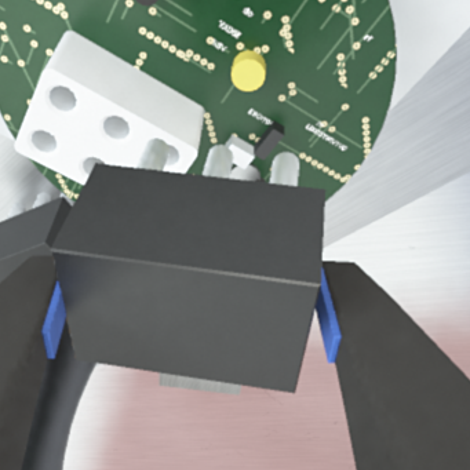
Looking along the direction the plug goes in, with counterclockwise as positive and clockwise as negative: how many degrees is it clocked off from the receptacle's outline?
29°
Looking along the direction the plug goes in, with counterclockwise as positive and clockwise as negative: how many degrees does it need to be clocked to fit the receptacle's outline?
-29°
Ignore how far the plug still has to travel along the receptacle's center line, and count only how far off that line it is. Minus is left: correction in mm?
-24.2 mm
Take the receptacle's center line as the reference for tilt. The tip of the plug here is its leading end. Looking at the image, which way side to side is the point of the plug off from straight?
Right
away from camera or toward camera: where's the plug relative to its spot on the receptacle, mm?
toward camera, 10.1 mm
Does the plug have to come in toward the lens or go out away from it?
out
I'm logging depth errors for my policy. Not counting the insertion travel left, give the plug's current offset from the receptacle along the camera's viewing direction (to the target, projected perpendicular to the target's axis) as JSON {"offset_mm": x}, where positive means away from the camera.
{"offset_mm": -10.1}
